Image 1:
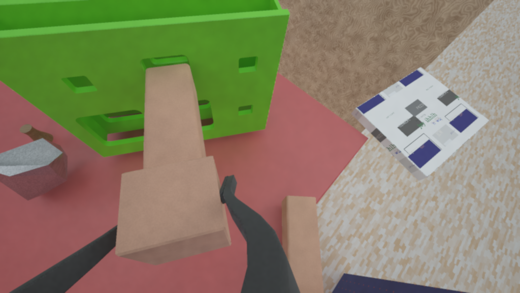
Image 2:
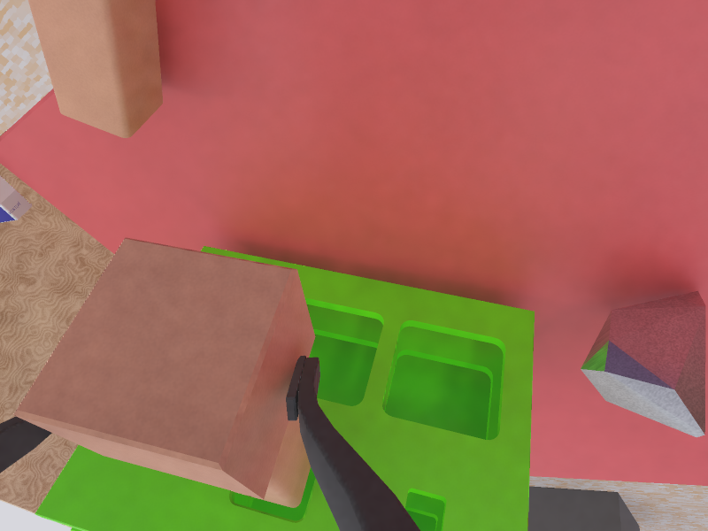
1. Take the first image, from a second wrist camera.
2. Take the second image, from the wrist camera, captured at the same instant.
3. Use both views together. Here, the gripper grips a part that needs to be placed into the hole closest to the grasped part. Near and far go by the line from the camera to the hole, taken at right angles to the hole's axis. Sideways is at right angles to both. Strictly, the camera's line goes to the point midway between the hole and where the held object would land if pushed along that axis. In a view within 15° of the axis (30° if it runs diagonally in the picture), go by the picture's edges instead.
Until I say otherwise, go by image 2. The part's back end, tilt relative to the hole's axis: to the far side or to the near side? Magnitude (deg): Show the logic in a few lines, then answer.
If it were straight, the part would be seen about 20° from end-on
It's seen about 16° from end-on
Its back end leans 20 - 16 = 4° to the near side, so its leading end points to the far side
Answer: 4° to the near side
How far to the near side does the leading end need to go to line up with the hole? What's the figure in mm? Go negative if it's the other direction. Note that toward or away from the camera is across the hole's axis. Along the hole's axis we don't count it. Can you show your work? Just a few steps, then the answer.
Image 2: leading end at [274, 460], hole at [278, 471]
Image 1: leading end at [173, 82], hole at [169, 74]
Let g be the gap along the axis, d the offset away from image 2's camera, and s the offset to the right in image 2
s ≈ 0.7 mm
In image 2 it looks 5.3 mm out along the axis: 0.32 g + 0.95 d = 5.3
In image 1 it looks 6.8 mm out along the axis: 0.7 g + 0.4 d + 0.59 s = 6.8
Solving: g = 7.4 mm, d = 3.1 mm
Answer: 3.1
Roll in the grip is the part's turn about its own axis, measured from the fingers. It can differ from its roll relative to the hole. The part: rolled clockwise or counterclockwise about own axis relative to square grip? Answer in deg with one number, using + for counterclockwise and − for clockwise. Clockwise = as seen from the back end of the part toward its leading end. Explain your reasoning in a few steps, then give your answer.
Across its leading end, its midline runs from [262, 499] to [286, 423]
Square in the fingers, that would run from [272, 500] to [276, 422]
So it's rolled about 16° clockwise
Answer: -16
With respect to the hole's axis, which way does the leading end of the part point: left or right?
Right
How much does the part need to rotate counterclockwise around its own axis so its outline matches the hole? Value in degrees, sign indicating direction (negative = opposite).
-1
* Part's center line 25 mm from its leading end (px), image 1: [174, 104]
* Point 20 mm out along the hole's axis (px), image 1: [171, 92]
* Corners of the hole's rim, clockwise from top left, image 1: [139, 60], [186, 55], [193, 85], [155, 90]
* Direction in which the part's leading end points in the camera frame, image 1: [-0.25, -0.82, 0.52]
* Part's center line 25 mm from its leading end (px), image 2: [263, 447]
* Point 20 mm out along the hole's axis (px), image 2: [272, 457]
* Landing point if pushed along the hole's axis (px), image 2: [277, 465]
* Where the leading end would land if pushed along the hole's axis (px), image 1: [172, 76]
